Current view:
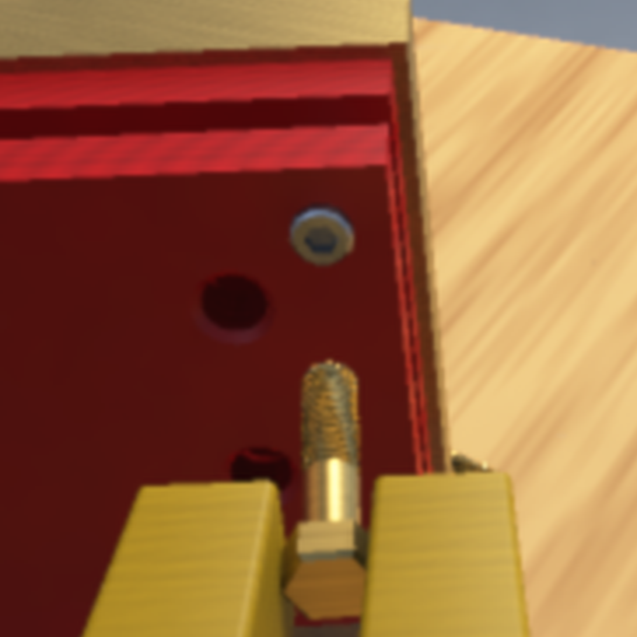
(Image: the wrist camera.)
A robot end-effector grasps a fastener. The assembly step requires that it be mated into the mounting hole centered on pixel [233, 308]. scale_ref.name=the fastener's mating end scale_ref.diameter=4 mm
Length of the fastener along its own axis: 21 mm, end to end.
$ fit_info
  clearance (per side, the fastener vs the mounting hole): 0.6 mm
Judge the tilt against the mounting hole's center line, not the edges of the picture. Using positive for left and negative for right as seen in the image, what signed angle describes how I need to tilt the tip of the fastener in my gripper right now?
-4°
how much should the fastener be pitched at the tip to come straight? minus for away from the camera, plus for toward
-6°
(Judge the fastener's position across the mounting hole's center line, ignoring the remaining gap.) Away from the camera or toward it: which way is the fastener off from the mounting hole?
toward
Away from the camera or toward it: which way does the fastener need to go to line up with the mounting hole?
away
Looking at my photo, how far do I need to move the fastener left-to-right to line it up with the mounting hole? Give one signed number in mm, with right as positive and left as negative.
-8 mm
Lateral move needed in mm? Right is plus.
-8 mm
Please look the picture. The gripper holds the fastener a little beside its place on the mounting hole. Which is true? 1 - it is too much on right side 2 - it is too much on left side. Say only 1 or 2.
1
